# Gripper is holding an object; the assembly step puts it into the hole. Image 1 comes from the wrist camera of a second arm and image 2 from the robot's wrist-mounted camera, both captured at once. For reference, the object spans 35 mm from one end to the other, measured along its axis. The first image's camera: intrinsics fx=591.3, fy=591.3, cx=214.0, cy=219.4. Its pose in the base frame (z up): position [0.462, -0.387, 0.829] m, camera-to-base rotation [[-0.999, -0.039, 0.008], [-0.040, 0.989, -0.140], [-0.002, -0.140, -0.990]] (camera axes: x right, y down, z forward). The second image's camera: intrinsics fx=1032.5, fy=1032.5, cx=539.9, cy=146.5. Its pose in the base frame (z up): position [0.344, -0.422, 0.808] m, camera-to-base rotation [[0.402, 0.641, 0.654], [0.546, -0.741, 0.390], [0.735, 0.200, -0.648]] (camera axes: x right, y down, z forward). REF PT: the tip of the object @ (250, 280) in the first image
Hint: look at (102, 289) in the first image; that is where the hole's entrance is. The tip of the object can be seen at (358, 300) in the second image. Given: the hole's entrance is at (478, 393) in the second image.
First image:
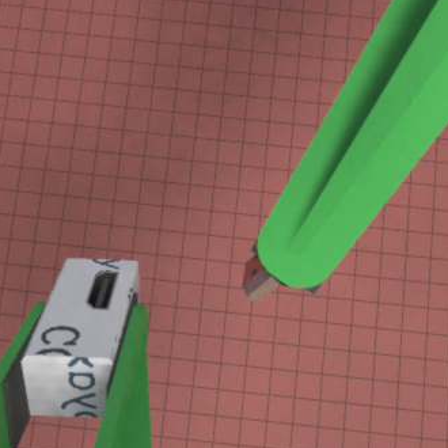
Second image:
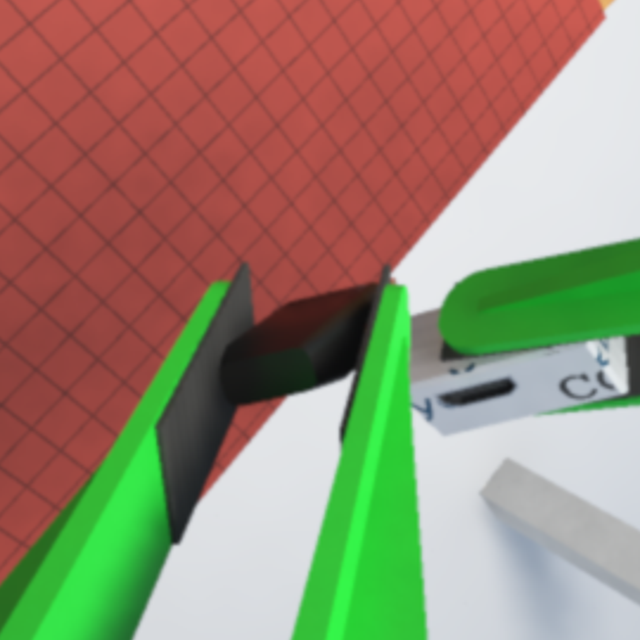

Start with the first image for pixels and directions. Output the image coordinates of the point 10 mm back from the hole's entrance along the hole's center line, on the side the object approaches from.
(99, 253)
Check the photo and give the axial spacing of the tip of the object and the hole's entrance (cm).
0.18
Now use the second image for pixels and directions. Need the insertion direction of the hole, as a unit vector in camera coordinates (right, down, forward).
[-0.01, -0.71, 0.70]
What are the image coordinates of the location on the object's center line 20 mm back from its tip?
(311, 339)
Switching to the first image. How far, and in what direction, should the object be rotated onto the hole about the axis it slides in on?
6 degrees counterclockwise
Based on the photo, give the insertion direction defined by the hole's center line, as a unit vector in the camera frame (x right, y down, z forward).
[-0.03, 0.87, 0.48]
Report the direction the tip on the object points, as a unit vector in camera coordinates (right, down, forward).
[-0.64, 0.60, 0.48]
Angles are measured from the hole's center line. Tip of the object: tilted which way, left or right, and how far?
38° to the left
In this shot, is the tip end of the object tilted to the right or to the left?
It's tilted to the left.
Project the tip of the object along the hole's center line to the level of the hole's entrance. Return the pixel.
(249, 286)
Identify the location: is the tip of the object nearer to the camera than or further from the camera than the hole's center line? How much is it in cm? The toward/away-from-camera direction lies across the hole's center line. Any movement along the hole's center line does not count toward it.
0.09 cm further
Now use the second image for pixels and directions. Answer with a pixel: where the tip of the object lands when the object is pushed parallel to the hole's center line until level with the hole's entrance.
(359, 291)
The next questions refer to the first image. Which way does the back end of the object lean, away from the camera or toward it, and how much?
Toward the camera, 12 degrees.
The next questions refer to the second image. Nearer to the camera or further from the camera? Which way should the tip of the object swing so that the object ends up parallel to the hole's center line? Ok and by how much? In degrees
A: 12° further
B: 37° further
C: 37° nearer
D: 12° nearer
C
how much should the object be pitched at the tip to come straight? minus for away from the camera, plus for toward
+37°
